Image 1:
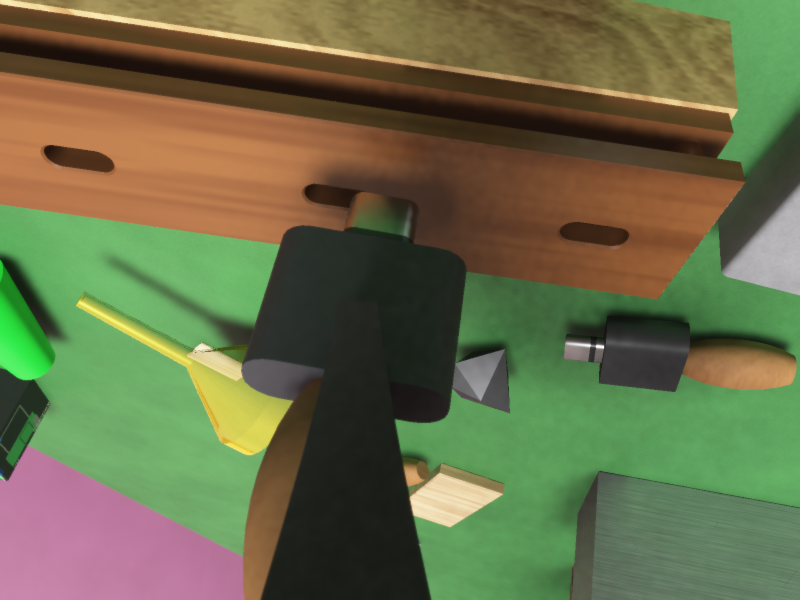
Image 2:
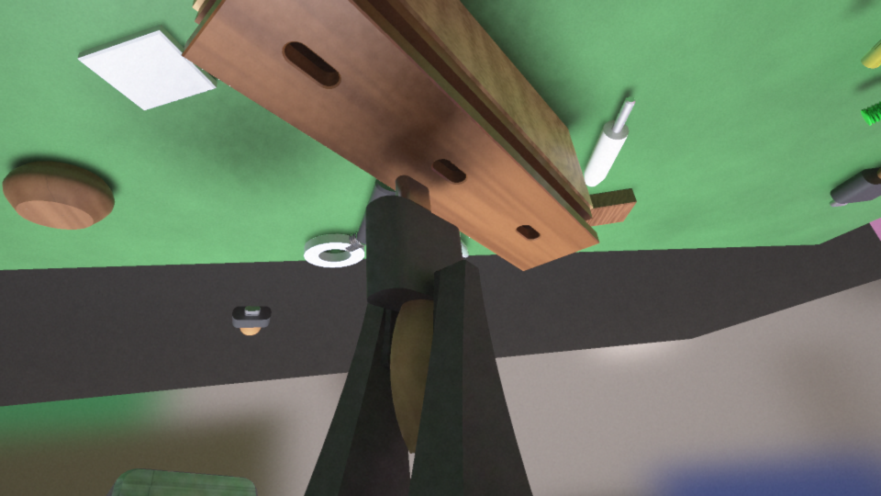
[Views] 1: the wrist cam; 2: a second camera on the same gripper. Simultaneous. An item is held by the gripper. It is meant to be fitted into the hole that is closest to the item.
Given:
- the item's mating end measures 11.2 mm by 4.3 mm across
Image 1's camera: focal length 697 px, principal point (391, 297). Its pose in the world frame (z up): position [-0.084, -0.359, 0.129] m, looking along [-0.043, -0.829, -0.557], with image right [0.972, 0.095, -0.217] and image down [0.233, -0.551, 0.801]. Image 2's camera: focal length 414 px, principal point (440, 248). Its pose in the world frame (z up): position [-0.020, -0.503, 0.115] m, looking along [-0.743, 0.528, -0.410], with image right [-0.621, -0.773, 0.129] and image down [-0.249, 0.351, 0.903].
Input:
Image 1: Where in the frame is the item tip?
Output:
(385, 204)
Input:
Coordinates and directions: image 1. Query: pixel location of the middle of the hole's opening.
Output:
(338, 198)
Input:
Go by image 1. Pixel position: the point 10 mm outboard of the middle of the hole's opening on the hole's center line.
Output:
(329, 243)
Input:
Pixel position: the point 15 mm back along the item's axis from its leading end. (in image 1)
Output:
(369, 278)
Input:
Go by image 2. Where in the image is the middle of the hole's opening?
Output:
(450, 172)
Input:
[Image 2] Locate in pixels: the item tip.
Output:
(412, 185)
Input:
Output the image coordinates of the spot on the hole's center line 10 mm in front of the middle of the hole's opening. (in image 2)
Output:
(452, 201)
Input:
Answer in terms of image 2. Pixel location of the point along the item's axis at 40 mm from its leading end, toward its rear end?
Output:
(423, 331)
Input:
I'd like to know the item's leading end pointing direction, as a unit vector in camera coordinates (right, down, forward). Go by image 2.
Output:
[-0.09, -0.88, 0.46]
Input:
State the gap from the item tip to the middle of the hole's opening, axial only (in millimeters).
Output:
5.6 mm
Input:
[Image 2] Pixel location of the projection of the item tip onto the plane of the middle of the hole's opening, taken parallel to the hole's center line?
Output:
(411, 168)
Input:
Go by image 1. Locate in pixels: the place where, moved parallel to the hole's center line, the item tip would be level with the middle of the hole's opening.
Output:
(389, 179)
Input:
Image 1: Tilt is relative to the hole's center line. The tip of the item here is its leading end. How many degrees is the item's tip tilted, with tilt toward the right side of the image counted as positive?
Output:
3°
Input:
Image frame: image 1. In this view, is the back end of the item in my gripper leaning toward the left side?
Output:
Yes
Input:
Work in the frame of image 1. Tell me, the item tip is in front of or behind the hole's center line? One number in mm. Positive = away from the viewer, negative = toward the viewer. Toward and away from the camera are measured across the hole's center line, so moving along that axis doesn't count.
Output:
-7.1
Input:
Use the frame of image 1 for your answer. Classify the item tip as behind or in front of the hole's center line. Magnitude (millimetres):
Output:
in front, 7.1 mm
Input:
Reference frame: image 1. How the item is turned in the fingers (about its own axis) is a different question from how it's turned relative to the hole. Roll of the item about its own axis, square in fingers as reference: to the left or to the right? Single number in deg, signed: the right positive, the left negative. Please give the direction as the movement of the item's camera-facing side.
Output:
1
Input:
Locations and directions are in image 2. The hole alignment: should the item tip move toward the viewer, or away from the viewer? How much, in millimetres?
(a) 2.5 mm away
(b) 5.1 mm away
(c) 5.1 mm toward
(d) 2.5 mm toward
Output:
a
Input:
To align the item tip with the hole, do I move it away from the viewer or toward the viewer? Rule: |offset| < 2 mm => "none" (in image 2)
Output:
away
